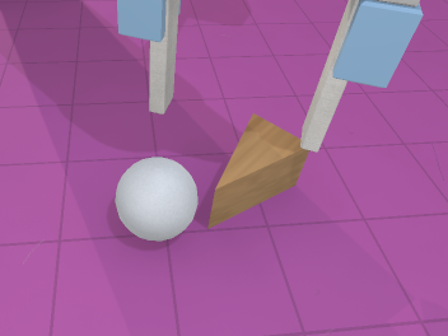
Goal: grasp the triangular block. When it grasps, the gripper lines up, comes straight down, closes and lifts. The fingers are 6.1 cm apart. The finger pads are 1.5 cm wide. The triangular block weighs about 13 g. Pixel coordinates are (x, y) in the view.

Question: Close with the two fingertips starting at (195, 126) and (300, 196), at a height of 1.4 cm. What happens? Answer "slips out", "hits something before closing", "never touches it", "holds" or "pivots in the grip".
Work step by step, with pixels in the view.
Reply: Way in: clear.
The fingers overlap it by 1.4 cm from their tips.
Width at the pads: 2.5 cm
Once gripped, the pads press on it about 15° from head-on.
Weight: about 13 g
Center of mass: (255, 167), 0.1 cm horizontally from the middle of where it's gripped
The pads can hold that.
Answer: holds
